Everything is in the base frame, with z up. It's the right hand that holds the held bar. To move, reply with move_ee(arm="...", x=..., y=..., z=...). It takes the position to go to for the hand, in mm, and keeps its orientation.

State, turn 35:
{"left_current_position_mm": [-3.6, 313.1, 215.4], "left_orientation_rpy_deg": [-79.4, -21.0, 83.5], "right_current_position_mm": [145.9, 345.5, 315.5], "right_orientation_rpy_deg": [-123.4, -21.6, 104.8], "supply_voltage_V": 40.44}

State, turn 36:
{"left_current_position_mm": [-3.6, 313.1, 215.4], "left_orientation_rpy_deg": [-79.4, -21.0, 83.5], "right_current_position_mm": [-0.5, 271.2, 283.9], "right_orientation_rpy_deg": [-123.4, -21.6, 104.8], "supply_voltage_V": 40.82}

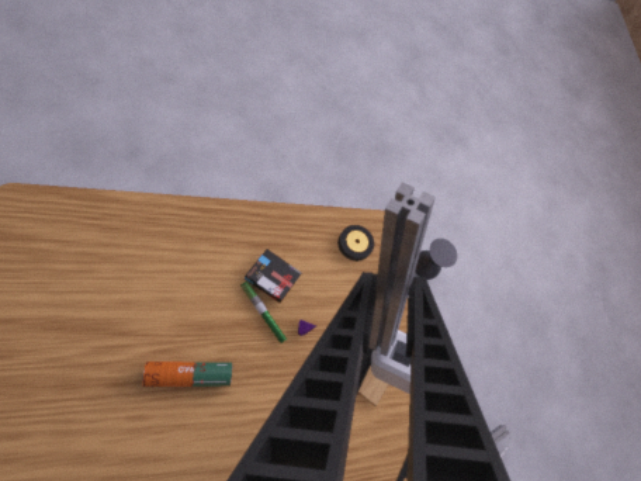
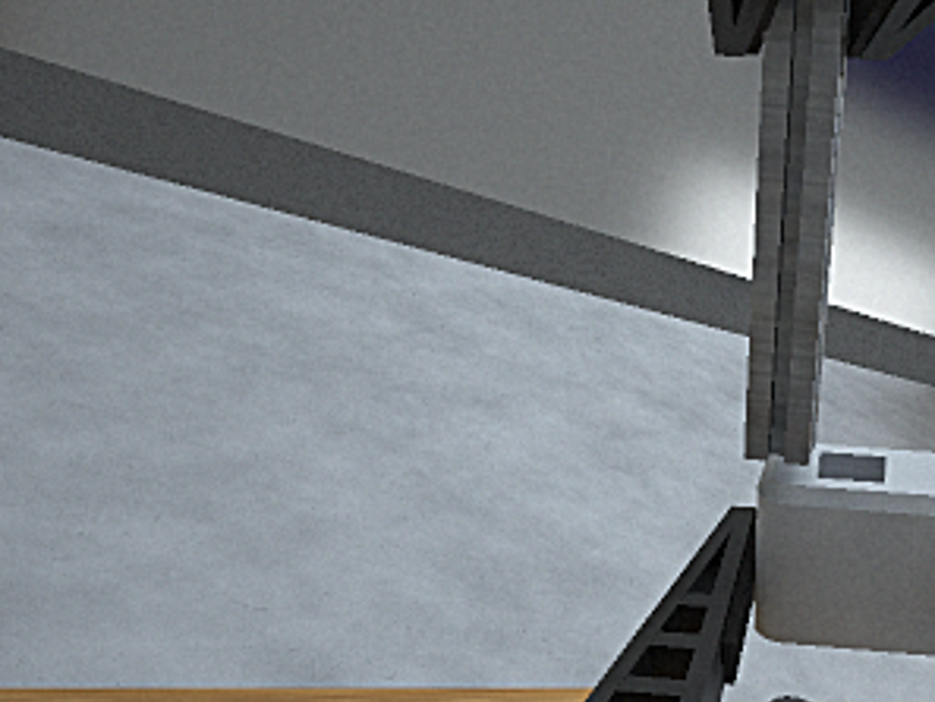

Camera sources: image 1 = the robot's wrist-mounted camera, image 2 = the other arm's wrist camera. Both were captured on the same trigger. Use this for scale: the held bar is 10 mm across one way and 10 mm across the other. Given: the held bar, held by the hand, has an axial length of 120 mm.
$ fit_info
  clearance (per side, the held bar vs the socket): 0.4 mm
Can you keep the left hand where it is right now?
move_ee(arm="left", x=-3.6, y=313.1, z=215.4)
